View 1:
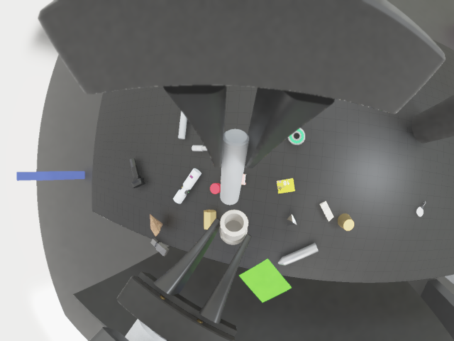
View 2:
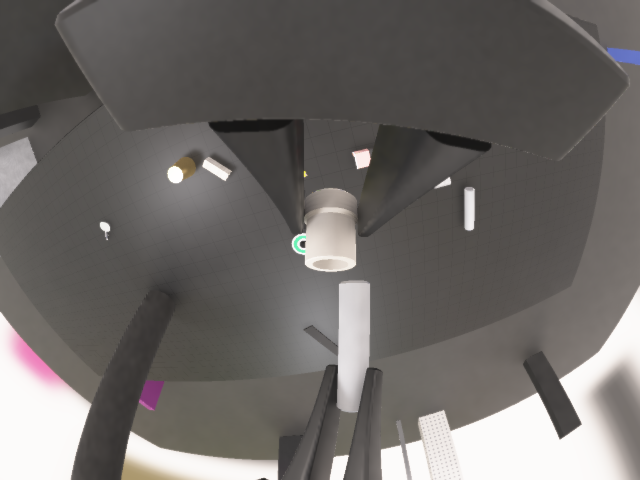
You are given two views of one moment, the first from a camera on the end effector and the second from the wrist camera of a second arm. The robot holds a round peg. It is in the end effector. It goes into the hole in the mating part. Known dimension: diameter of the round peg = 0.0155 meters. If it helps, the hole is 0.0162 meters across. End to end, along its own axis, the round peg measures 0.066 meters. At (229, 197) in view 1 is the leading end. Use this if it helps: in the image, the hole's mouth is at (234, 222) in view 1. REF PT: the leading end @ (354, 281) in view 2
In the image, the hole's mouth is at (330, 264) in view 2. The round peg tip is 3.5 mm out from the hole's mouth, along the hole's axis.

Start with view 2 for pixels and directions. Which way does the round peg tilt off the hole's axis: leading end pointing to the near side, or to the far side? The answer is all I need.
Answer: near side
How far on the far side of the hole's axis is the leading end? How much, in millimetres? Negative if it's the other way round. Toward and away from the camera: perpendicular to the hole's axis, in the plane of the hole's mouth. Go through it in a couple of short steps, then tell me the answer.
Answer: View 2: leading end at (354, 281), hole at (330, 264)
View 1: leading end at (229, 197), hole at (234, 222)
Let g be the gap along the axis, d the offset away from view 2's camera, and s the offset to the right in view 2
s ≈ 11.3 mm
In view 2 it looks 8.4 mm out along the axis: 0.96 g + 0.29 d - 0.01 s = 8.4
In view 1 it looks 20.3 mm out along the axis: 0.29 g + 0.93 d + 0.23 s = 20.3
Solving: g = 3.4 mm, d = 18.0 mm
So: +18.0
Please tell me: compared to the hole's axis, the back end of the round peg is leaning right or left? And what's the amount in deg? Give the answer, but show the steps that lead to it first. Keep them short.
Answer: Leading end at (354, 281)
50 mm back along its center line: (352, 379)
If it were straight, that would be at (353, 382)
The difference has a component of 0.0 px right
At about 2.05 px/mm, that's 0.0 / 2.05 = 0.0 mm
Its back end leans asin(0.0 / 50) = 0° that way
So: 0°
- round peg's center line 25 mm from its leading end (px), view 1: (231, 179)
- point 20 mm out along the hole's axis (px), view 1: (235, 214)
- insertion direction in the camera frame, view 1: [0.04, 0.55, 0.84]
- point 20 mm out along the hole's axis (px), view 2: (329, 309)
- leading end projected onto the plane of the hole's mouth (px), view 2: (354, 274)
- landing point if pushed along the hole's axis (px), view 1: (229, 199)
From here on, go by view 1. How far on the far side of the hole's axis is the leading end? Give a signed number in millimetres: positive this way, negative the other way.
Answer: +20.5
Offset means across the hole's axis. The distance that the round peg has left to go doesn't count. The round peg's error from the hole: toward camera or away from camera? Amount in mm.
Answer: Away from camera, 20.5 mm.
